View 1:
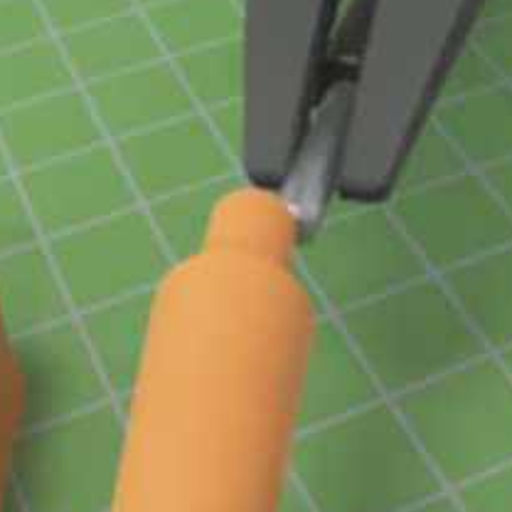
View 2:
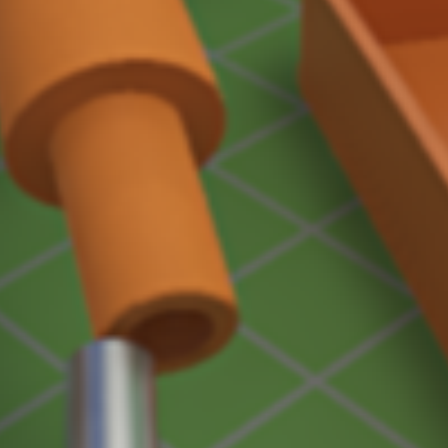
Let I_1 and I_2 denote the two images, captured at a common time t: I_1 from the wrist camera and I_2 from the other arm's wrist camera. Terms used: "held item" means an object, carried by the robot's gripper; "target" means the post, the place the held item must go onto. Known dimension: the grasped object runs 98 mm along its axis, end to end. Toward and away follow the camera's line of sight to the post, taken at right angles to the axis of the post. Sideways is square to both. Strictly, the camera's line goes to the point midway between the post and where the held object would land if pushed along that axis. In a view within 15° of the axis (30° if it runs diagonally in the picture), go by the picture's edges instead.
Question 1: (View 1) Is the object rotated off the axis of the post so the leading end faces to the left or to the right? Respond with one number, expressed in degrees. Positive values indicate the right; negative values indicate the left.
-7.3
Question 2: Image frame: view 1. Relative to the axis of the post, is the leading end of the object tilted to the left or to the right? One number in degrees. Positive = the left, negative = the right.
+7.3
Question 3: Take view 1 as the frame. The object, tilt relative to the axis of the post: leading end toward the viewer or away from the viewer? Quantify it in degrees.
Away, 9.4°
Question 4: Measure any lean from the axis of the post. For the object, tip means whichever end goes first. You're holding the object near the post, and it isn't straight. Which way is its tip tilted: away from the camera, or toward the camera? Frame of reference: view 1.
away
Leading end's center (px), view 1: [253, 225]
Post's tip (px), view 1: [290, 230]
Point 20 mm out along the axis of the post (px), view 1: [251, 320]
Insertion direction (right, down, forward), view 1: [0.16, -0.63, 0.76]
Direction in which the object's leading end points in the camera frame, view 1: [-0.02, -0.56, 0.83]
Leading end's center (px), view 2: [169, 336]
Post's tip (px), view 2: [109, 359]
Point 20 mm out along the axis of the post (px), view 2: [106, 196]
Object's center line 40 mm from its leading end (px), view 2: [84, 20]
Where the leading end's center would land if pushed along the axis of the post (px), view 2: [169, 348]
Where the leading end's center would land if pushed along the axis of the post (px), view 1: [256, 219]
